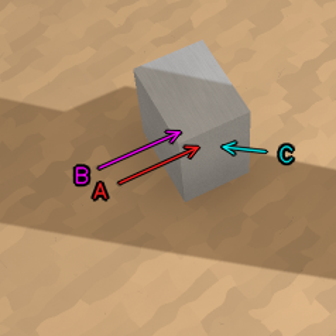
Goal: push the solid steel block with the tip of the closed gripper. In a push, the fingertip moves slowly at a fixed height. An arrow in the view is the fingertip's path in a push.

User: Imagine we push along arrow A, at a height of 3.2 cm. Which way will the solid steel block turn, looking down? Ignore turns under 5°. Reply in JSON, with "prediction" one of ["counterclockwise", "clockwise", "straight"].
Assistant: {"prediction": "counterclockwise"}

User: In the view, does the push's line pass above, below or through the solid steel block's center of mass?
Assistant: Below it

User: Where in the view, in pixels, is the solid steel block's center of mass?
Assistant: [193, 122]

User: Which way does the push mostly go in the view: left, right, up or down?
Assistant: right

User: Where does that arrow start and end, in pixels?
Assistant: From [119, 183] to [197, 147]
